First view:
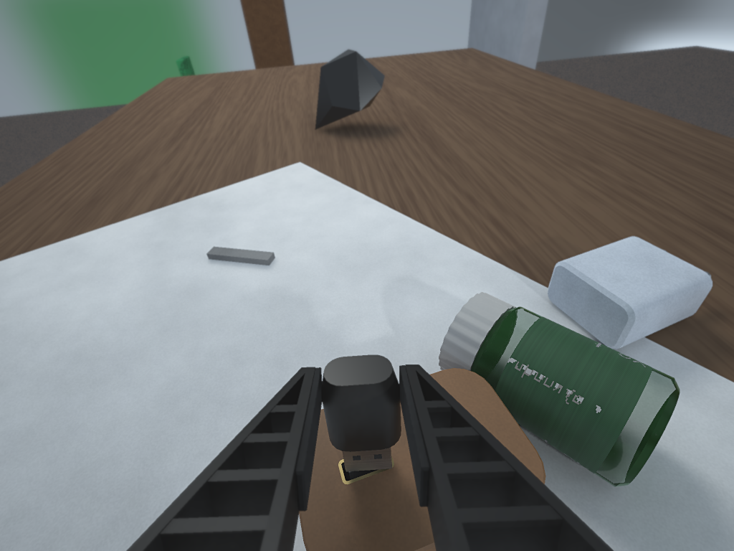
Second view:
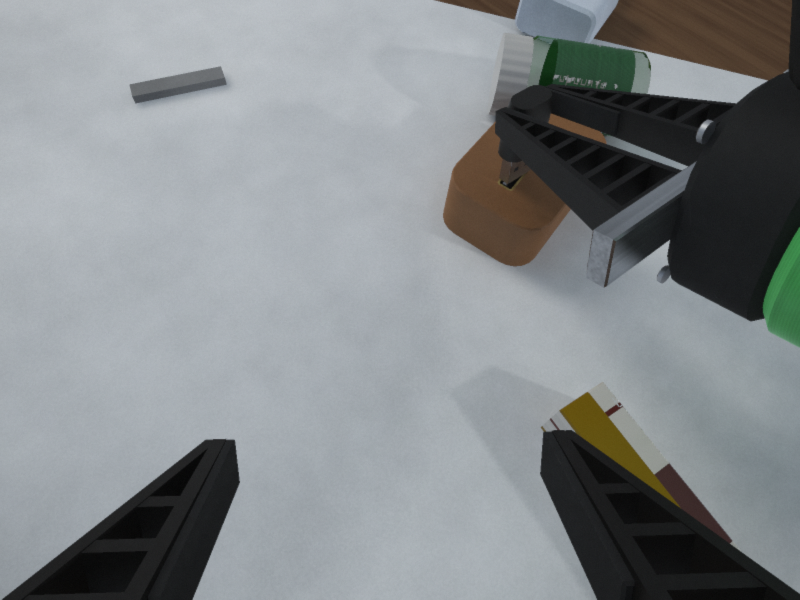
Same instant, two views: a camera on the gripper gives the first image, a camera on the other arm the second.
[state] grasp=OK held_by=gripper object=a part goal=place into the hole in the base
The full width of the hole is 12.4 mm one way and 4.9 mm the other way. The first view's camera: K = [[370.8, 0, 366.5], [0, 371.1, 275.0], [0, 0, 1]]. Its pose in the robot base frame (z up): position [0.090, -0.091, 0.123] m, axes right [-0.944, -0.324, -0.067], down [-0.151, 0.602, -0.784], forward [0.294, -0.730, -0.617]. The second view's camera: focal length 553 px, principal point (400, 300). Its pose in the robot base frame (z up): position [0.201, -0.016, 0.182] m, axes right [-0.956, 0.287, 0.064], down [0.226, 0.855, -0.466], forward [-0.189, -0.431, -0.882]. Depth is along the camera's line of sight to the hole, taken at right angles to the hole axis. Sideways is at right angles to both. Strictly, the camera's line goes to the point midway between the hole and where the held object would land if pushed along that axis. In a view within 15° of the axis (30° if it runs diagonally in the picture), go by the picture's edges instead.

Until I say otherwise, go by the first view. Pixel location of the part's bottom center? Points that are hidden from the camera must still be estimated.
(368, 462)

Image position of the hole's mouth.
(366, 464)

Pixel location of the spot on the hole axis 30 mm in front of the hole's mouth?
(356, 397)

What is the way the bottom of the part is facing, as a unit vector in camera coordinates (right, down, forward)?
[0.07, 0.85, 0.51]

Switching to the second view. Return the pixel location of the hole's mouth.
(513, 176)

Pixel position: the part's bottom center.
(514, 174)

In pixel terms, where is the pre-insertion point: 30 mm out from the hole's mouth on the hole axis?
(536, 114)

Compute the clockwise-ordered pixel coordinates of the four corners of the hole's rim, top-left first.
(516, 162), (527, 169), (510, 189), (499, 182)

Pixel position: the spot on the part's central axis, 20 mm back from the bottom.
(524, 130)

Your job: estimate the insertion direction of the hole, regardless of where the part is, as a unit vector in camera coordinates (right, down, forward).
[-0.06, 0.47, 0.88]

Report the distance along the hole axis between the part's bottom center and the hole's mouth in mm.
0.4 mm

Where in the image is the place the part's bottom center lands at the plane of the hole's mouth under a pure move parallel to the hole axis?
(514, 174)

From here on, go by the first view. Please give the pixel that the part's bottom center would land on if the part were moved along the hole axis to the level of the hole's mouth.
(368, 463)

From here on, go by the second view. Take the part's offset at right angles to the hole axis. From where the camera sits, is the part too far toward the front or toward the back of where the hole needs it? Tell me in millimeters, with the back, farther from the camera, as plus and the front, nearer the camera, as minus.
+0.7 mm

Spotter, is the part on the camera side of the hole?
No

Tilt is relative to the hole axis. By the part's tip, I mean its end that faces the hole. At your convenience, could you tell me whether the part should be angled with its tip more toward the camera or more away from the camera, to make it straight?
Away

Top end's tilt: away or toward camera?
away

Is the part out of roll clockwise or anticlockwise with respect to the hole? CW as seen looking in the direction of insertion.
clockwise

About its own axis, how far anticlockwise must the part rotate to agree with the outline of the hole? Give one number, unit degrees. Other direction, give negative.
16.1

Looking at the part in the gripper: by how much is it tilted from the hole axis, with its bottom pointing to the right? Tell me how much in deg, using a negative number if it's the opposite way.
6.1

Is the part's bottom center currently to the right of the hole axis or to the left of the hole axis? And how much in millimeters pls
0.2 mm right
